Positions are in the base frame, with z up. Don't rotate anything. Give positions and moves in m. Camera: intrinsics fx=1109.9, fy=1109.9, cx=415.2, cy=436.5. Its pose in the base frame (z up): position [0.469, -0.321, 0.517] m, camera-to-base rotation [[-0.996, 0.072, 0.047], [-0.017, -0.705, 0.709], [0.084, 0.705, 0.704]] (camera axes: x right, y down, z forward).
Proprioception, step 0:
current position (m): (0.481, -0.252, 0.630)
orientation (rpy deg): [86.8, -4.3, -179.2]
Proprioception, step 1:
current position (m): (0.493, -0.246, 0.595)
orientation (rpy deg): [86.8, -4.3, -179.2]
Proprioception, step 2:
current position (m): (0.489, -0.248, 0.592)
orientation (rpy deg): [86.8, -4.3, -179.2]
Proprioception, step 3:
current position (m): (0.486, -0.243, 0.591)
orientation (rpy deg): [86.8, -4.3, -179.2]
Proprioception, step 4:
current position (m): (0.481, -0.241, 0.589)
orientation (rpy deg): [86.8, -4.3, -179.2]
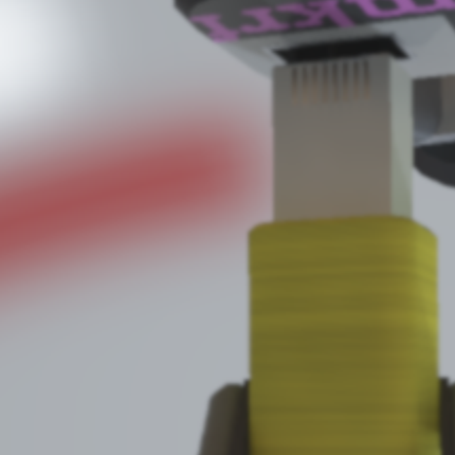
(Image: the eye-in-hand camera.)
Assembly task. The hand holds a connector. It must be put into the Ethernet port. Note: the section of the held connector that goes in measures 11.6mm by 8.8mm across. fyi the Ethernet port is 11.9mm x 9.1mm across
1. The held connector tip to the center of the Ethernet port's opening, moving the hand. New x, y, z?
(0.481, -0.240, 0.588)

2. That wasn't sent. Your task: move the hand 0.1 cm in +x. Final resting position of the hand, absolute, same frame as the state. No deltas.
(0.482, -0.241, 0.589)

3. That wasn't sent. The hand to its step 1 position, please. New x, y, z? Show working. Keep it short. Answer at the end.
Now at (0.481, -0.241, 0.589)
Move by (0.012, -0.005, 0.006)
x: 0.481 + 0.012 = 0.493
y: -0.241 - 0.005 = -0.246
z: 0.589 + 0.006 = 0.595
=> (0.493, -0.246, 0.595)
